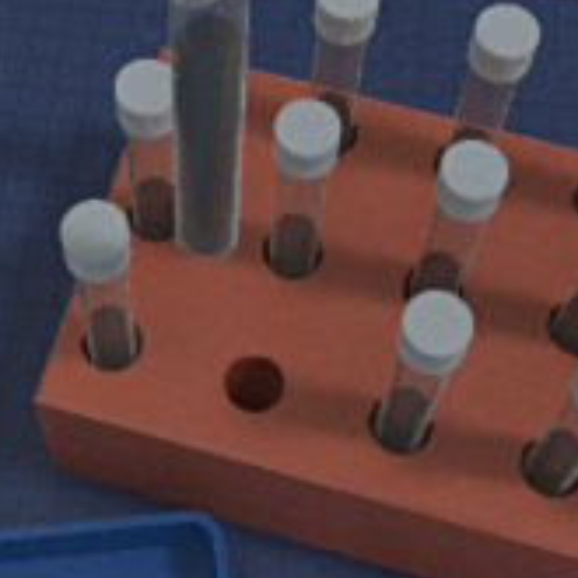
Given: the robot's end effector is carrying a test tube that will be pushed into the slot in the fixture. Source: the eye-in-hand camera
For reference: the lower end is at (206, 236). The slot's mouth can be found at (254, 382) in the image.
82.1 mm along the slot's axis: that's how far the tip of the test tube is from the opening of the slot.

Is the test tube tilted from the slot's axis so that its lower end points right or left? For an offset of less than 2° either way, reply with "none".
none
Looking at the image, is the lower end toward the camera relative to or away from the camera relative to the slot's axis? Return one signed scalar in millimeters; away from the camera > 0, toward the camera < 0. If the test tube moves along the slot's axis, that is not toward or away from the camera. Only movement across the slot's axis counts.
-3.3
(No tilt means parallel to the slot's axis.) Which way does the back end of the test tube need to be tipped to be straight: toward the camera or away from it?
The back end needs to be tipped toward the camera.
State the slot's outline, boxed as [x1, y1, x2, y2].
[224, 354, 284, 411]
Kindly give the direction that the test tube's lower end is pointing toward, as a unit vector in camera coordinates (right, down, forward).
[0.01, 0.50, 0.87]
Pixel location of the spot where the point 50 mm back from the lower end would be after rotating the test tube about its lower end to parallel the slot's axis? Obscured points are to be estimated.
(207, 87)
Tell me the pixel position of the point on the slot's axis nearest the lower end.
(267, 222)
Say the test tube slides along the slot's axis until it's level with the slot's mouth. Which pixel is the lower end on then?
(206, 394)
